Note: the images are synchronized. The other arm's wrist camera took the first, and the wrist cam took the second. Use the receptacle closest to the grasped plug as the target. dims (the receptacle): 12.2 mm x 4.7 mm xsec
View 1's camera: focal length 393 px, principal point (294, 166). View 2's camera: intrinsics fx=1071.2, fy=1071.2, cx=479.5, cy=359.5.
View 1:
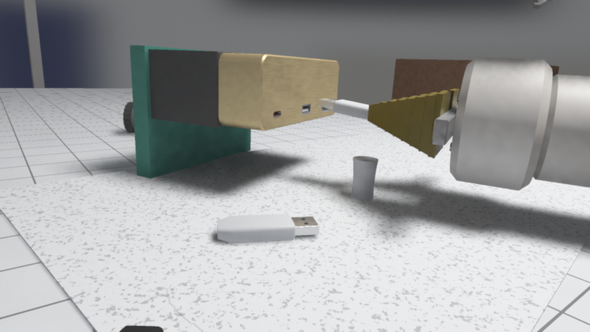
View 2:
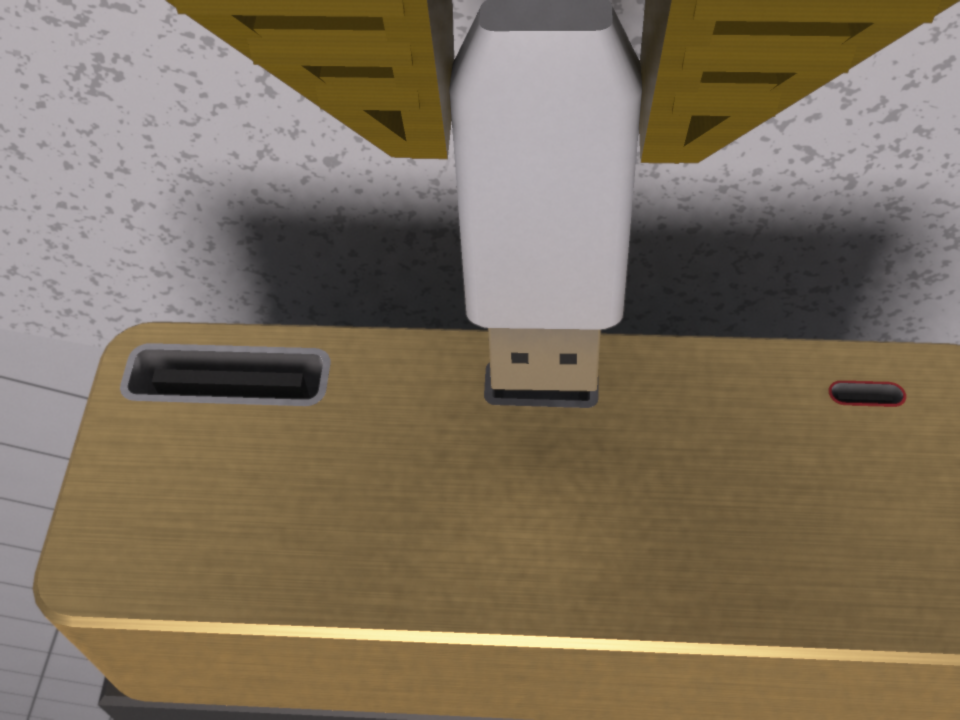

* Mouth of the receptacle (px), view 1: (306, 109)
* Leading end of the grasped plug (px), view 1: (320, 102)
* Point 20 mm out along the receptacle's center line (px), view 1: (333, 111)
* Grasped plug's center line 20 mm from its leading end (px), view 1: (348, 108)
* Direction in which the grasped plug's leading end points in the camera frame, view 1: [-0.89, -0.26, 0.38]
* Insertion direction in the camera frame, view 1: [-0.89, -0.15, 0.43]
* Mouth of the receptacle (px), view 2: (541, 383)
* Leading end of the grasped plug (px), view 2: (544, 376)
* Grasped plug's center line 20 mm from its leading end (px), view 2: (544, 249)
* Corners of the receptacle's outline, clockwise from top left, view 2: (493, 366), (590, 369), (590, 401), (492, 398)
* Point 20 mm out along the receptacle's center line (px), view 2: (544, 285)
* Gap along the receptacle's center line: 10.4 mm
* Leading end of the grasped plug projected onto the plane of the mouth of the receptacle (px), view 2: (542, 422)
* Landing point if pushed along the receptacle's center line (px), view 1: (306, 100)
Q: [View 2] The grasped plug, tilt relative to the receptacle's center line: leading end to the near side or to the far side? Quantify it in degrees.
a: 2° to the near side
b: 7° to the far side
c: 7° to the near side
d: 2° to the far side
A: c
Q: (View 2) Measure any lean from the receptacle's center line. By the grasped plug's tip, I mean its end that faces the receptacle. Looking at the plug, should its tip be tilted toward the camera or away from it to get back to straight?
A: away
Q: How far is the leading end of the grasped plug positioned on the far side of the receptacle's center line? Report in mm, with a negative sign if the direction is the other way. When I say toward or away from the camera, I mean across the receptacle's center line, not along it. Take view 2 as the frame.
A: -5.6
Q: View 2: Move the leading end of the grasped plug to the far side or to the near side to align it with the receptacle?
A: Far side
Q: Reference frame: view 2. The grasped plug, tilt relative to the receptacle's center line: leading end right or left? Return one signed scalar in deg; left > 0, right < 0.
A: -1
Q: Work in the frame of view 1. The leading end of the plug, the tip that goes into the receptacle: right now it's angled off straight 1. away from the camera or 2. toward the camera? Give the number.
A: 2
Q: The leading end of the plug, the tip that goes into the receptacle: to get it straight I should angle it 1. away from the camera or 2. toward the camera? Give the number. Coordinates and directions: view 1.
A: 1
